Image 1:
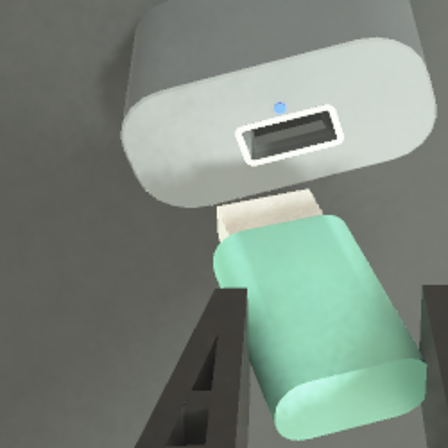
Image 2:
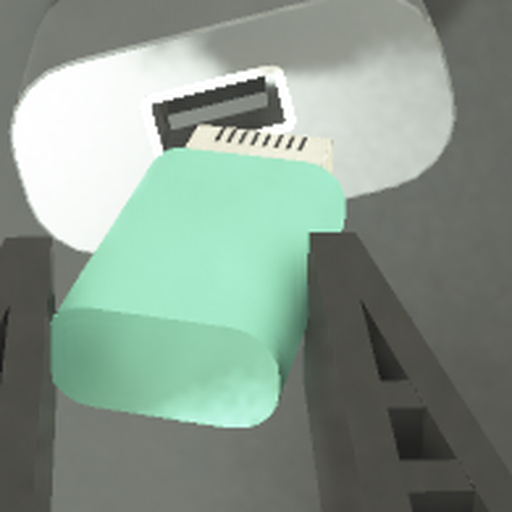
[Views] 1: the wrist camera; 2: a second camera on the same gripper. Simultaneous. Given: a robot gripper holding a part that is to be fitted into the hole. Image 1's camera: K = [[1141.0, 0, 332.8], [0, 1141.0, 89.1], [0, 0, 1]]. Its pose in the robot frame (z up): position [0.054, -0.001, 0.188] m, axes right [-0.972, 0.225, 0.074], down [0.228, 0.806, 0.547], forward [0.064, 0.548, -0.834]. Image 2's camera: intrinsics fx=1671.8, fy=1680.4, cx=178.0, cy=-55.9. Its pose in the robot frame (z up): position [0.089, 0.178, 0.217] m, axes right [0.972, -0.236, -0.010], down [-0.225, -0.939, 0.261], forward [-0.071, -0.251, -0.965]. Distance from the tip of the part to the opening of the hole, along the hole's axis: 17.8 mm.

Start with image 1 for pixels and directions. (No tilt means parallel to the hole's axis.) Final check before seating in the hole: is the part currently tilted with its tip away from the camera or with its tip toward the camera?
It is tilted with its tip 3° away from the camera.
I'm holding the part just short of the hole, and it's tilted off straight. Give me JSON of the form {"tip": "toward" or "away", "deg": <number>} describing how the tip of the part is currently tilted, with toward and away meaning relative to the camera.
{"tip": "away", "deg": 3}
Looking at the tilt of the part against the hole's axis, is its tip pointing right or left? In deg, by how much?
left, 15°
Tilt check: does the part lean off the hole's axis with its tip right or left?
left
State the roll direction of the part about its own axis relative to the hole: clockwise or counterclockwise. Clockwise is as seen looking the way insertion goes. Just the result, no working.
clockwise
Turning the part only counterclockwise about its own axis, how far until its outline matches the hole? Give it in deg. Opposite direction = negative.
15
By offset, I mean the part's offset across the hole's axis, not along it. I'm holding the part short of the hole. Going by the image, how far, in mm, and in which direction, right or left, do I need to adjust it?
4.9 mm, right
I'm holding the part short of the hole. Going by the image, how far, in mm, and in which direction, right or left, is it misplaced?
4.9 mm, left
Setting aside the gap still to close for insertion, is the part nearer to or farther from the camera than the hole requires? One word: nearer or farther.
farther
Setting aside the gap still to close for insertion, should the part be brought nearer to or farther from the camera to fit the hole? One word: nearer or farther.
nearer
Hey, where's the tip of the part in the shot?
(263, 212)
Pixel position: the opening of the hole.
(289, 135)
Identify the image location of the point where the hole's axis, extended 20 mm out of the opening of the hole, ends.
(295, 211)
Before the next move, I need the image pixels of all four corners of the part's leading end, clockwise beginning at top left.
(216, 205), (309, 187), (309, 219), (218, 237)
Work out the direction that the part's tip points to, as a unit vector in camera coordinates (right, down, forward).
[-0.32, -0.47, 0.82]
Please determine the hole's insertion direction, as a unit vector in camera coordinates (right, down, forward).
[-0.07, -0.55, 0.83]
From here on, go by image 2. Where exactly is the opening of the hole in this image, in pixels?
(218, 113)
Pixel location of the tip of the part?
(265, 156)
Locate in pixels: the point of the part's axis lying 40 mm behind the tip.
(165, 355)
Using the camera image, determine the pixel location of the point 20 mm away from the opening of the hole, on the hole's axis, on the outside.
(220, 180)
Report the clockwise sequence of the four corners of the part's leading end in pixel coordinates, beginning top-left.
(198, 123), (334, 138), (332, 190), (198, 174)
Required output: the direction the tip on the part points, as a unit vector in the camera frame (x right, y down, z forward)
[0.26, -0.31, 0.91]
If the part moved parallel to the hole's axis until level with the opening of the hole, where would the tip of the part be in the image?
(259, 98)
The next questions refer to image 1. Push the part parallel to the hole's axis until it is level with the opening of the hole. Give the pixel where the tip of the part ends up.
(261, 145)
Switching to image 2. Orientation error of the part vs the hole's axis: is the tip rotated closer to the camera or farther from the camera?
closer
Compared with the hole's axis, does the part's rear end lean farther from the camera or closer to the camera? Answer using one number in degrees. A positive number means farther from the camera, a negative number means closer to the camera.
2
